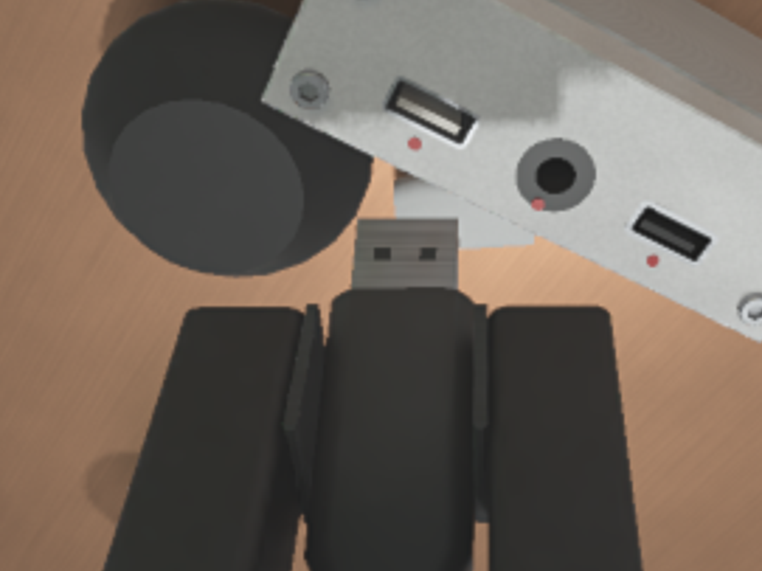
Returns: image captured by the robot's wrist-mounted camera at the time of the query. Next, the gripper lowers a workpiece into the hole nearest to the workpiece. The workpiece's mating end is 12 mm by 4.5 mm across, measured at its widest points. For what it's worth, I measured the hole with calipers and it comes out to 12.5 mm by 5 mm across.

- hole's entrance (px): (431, 113)
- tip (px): (408, 228)
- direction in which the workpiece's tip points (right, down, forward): [0.00, -0.82, 0.57]
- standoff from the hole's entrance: 0.0310 m
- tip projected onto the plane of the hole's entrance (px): (423, 126)
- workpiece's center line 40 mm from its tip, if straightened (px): (377, 446)

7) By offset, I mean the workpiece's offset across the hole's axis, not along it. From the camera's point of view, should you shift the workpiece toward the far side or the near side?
The near side

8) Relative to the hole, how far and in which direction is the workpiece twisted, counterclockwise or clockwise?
It's twisted 28.7° counterclockwise.

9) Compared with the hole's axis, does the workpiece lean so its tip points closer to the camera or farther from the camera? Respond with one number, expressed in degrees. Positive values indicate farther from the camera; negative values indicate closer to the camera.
-21.0

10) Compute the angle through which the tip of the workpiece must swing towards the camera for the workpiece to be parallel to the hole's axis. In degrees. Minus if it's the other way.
-21.0

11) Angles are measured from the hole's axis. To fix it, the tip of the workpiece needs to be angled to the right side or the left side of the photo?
It needs to be angled to the right side.

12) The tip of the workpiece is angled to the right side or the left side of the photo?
It is angled to the left side.

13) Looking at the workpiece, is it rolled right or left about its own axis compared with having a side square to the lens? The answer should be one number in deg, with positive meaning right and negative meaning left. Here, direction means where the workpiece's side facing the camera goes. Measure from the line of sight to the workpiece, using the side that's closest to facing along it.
-6.1
